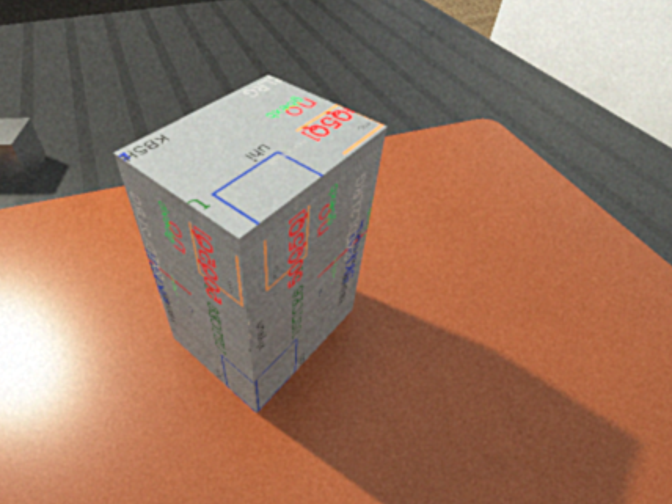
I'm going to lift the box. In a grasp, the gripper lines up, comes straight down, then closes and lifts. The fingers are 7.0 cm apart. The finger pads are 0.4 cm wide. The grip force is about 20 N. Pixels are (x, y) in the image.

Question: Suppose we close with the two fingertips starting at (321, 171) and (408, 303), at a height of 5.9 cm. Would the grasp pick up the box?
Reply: No.
